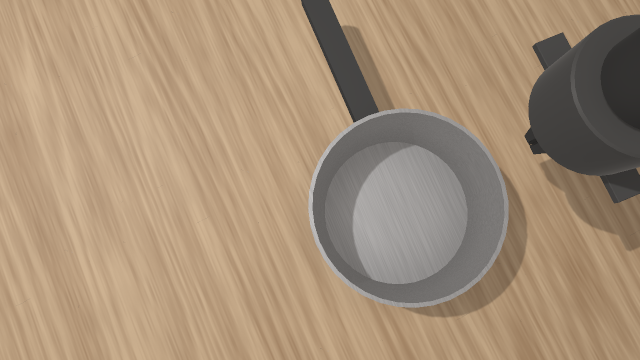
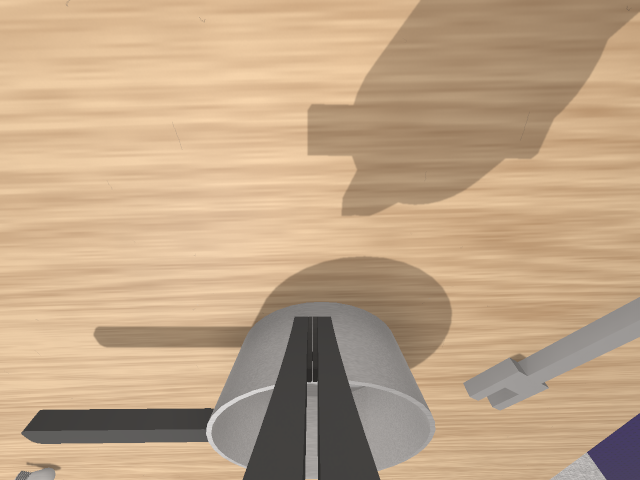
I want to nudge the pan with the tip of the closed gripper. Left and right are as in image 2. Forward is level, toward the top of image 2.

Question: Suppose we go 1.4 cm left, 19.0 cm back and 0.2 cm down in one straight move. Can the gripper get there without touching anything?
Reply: No.
